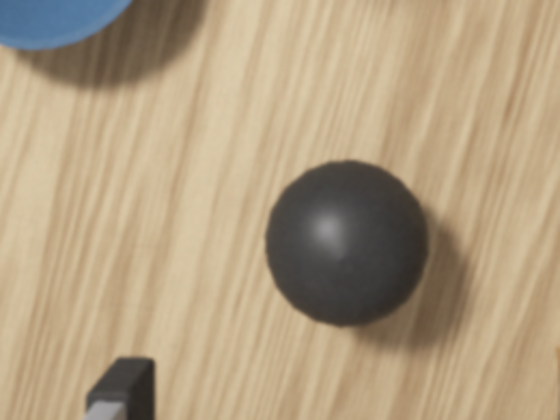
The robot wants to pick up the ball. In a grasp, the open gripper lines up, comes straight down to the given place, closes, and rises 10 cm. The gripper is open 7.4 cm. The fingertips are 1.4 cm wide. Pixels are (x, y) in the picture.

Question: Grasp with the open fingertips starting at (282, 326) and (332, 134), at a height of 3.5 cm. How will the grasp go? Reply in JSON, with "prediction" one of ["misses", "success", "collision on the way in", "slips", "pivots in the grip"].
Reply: {"prediction": "success"}
